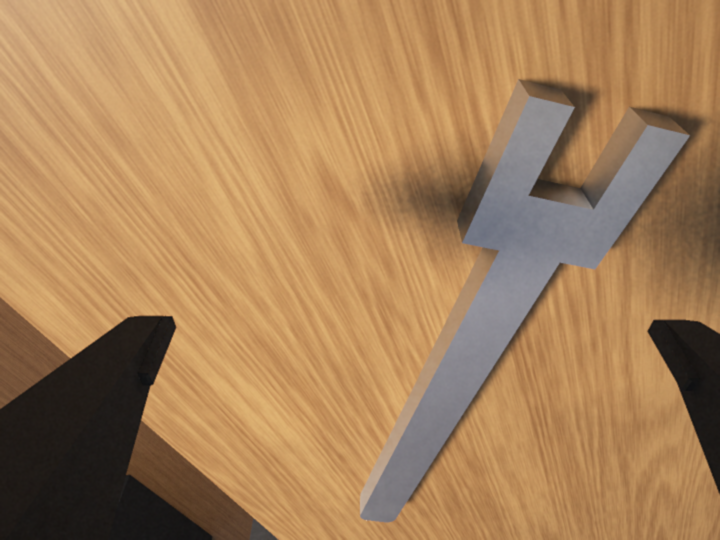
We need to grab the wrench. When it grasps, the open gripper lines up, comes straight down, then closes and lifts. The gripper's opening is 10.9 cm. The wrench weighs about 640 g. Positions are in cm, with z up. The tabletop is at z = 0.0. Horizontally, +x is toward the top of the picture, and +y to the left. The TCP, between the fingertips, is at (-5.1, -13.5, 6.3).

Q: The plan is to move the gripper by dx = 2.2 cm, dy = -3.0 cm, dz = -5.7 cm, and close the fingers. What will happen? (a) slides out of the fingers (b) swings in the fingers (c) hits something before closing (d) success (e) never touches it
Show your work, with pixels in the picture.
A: Open fingertips: (320, 127) and (699, 128)
Their height above the table: 0.6 cm
Way in: clear.
The fingers overlap it by 0.7 cm from their tips.
Width at the pads: 4.7 cm
Once gripped, the pads press on it about 5° from head-on.
Weight: about 640 g
Center of mass: (456, 367), 11.3 cm horizontally from the middle of where it's gripped
That's more twist than the pads can resist.
Answer: b

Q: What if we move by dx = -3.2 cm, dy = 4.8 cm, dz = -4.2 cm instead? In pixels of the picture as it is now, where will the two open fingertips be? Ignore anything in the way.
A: (93, 294) and (415, 297)
